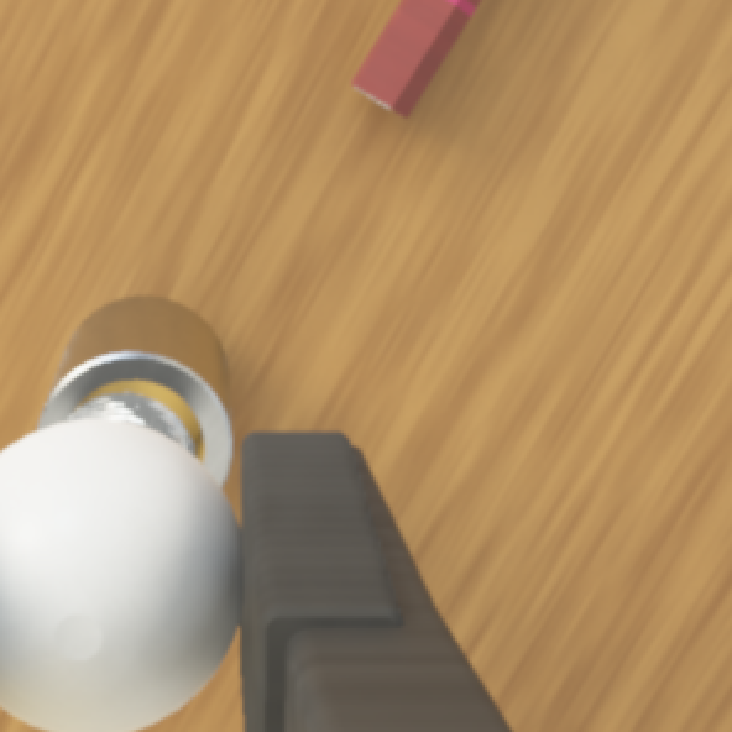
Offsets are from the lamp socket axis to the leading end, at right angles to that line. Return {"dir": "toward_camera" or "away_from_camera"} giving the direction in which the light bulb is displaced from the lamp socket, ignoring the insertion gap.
{"dir": "toward_camera"}
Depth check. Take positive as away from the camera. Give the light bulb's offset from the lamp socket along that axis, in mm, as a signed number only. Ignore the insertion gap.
-2
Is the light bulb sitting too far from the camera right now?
No
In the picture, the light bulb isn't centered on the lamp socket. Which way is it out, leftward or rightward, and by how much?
Leftward, 1 mm
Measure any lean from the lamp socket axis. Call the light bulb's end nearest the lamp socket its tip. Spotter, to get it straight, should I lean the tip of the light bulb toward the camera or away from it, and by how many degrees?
Toward the camera, 3°
